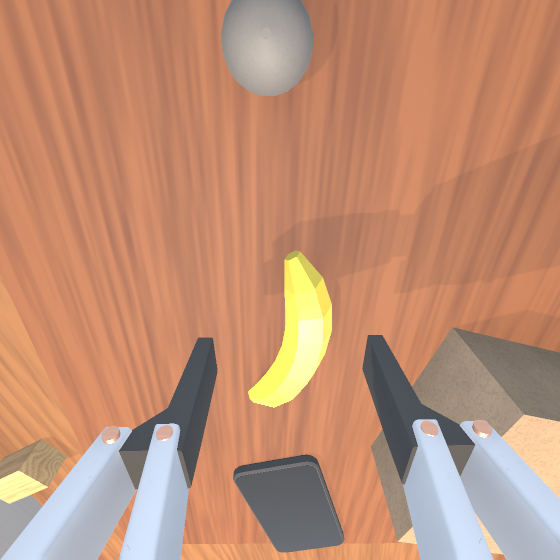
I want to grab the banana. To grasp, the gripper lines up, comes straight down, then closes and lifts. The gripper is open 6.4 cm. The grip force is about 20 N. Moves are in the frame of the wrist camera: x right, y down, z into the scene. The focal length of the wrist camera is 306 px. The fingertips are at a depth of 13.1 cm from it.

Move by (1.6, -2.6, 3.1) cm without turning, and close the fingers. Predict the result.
It's held firmly, and lifts cleanly.
